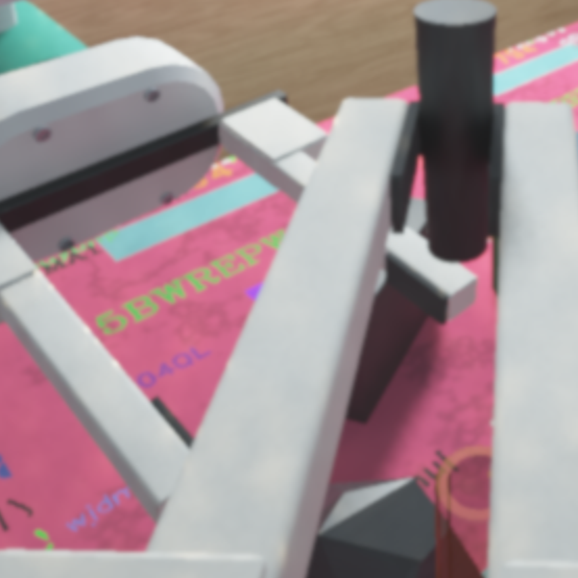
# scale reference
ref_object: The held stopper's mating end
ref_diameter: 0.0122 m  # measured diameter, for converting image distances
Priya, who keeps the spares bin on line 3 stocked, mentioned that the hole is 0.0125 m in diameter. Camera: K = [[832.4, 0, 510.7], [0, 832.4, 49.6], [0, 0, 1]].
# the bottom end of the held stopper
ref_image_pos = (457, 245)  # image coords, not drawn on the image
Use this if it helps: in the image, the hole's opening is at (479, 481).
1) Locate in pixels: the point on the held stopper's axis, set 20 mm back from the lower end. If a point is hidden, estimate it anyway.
(456, 144)
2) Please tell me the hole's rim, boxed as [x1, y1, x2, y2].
[447, 454, 510, 509]
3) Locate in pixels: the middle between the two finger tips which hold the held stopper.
(457, 126)
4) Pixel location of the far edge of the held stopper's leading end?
(458, 228)
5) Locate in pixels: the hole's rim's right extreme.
(510, 480)
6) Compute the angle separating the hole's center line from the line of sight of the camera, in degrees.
40°
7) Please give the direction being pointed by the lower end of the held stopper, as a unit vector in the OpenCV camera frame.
[-0.01, 0.93, 0.36]
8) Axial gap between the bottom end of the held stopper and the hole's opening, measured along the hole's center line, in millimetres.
53 mm
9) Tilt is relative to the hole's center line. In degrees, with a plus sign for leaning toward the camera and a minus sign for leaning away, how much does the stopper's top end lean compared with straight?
-2°
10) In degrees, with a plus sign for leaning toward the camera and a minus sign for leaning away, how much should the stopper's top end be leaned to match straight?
+2°
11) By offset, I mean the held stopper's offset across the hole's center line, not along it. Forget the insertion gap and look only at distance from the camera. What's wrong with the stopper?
Too far from the camera.
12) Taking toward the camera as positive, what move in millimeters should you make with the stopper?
4 mm
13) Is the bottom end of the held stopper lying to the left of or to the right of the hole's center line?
left
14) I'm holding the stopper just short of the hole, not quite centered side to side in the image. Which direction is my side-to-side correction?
Rightward.
